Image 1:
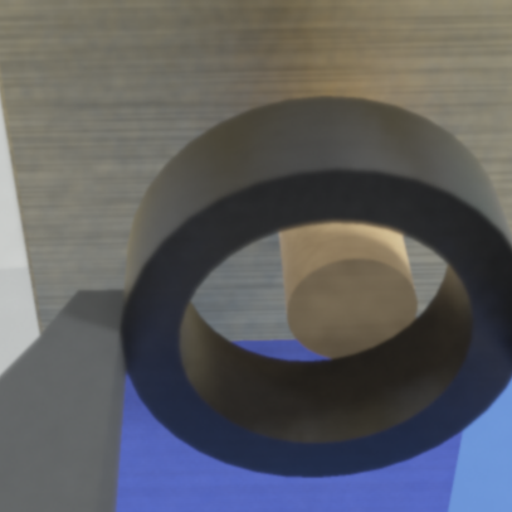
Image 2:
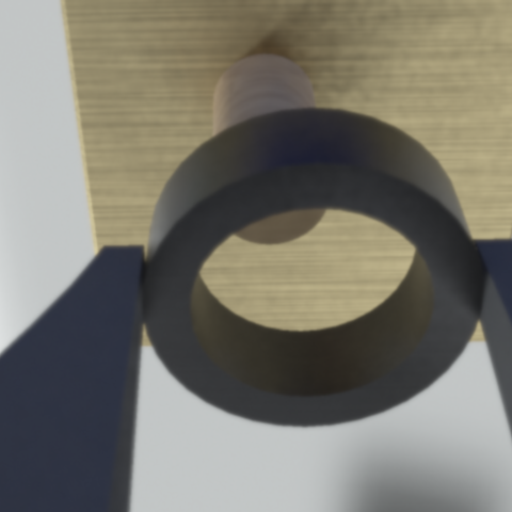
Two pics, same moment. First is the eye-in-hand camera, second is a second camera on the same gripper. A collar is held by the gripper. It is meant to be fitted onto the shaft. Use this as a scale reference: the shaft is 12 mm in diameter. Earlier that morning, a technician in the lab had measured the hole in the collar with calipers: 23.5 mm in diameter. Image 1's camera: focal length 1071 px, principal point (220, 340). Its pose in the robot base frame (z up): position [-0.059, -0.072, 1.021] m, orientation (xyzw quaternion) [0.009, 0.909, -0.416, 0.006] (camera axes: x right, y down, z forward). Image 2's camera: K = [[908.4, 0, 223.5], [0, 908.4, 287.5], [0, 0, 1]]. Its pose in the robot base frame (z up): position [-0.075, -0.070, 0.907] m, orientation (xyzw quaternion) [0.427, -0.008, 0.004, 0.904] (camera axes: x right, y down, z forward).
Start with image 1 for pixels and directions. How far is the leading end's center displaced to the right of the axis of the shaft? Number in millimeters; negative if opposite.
-2.6
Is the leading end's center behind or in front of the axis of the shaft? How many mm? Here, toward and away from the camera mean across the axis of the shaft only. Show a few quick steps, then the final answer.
Image 1: leading end at (314, 262), shaft at (351, 311)
Image 2: leading end at (304, 246), shaft at (270, 197)
Let g be the gap along the axis, d the offset away from image 1's camera, and s the offset to the right in image 1
s ≈ -2.6 mm
In image 1 it looks -4.7 mm out along the axis: 0.64 g + 0.77 d + 0.02 s = -4.7
In image 2 it looks 5.4 mm out along the axis: 0.56 g - 0.83 d + 0.08 s = 5.4
Solving: g = 0.5 mm, d = -6.4 mm
=> 6.4 mm in front
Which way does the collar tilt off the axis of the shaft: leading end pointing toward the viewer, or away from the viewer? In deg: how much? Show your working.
Leading end at (314, 262)
10 mm back along its center line: (325, 338)
If it were straight, that would be at (324, 336)
The difference has a component of 1.7 px away from the viewer
At about 9.36 px/mm, that's 1.7 / 9.36 = 0.2 mm
Its rear end leans asin(0.2 / 10) = 1° that way, so its leading end points toward the viewer
=> 1° toward
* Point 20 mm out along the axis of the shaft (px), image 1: (378, 474)
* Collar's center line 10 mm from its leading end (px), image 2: (311, 307)
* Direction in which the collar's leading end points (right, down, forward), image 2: [0.01, -0.62, 0.78]
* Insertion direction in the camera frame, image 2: [0.00, -0.63, 0.77]
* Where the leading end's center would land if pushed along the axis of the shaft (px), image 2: (304, 244)
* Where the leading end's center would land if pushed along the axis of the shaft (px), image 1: (314, 259)
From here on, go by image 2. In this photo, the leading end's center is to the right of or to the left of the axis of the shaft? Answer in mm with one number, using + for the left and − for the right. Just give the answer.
-3.0
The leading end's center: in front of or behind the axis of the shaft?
Behind
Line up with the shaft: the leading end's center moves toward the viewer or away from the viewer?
Toward
